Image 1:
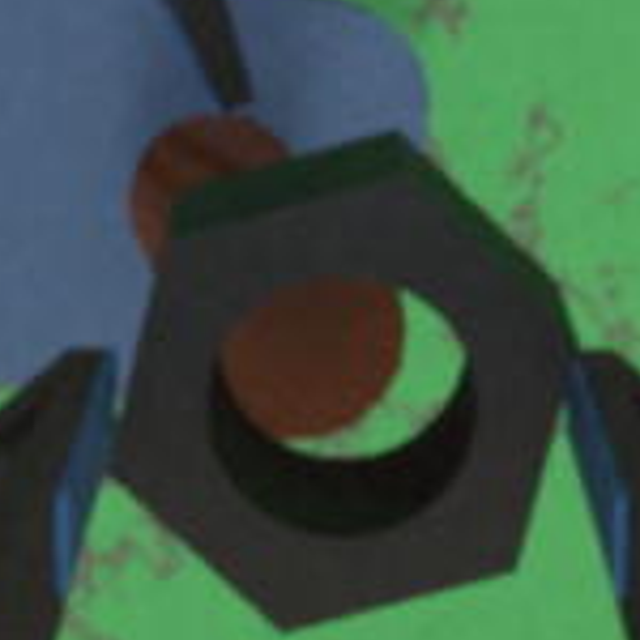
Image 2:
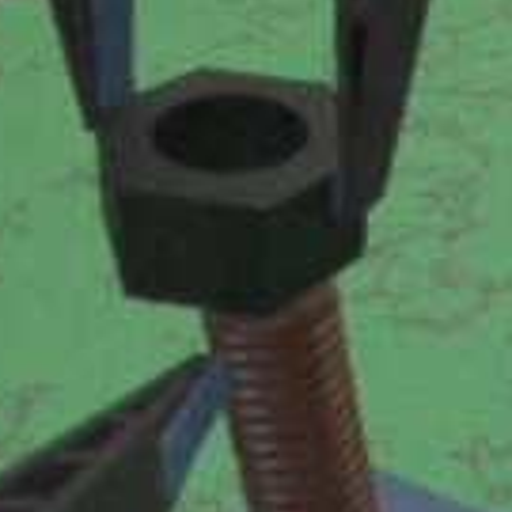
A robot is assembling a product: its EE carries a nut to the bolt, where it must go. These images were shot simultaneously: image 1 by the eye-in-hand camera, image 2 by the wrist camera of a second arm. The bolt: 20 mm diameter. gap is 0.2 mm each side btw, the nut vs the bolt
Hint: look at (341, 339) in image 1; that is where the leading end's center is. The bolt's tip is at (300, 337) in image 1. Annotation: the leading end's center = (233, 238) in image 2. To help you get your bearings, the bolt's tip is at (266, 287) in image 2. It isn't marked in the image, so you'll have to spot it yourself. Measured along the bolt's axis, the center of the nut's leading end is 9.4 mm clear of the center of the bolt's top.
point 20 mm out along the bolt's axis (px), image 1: (344, 411)
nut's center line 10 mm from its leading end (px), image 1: (341, 378)
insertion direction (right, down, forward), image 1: [-0.19, -0.13, 0.97]
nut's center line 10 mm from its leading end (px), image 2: (231, 176)
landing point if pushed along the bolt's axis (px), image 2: (245, 295)
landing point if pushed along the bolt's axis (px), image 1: (321, 308)

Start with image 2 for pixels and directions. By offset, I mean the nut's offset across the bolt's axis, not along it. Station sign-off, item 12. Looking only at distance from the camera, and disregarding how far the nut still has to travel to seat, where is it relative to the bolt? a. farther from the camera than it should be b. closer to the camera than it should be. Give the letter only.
b

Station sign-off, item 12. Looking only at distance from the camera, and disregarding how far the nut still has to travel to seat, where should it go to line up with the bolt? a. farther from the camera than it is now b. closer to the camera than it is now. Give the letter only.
a

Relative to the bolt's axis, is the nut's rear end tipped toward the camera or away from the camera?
toward

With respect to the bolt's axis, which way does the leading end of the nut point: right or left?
left

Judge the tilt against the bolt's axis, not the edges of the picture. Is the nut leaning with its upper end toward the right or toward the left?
Its upper end is leaning toward the right.

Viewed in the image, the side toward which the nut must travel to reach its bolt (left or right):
Right

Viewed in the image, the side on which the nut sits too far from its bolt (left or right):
Left
